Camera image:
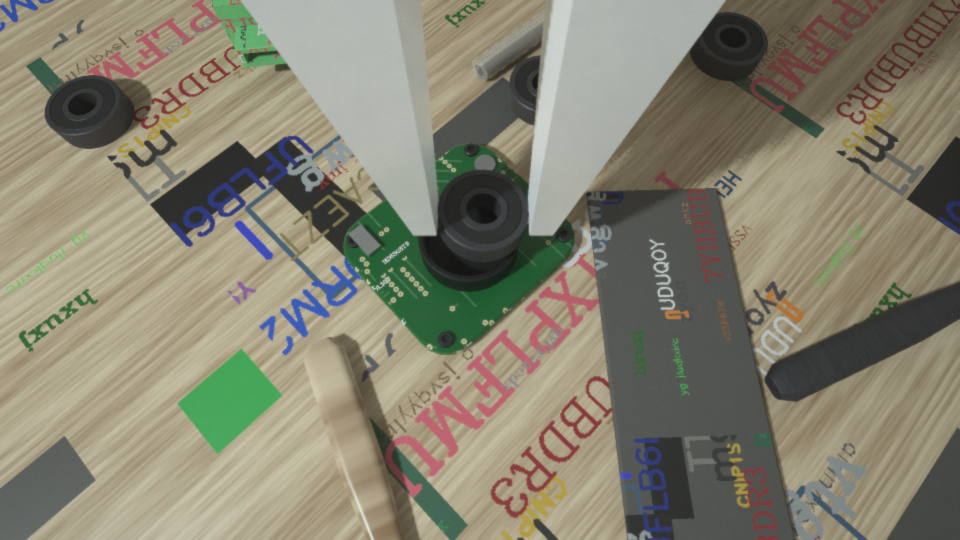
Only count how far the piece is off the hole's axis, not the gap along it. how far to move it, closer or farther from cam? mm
closer, 1 mm
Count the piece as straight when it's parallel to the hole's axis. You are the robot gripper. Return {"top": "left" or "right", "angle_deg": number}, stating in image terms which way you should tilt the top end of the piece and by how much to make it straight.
{"top": "left", "angle_deg": 4}
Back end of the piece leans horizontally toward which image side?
Right
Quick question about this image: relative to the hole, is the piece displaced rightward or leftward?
It's displaced rightward.
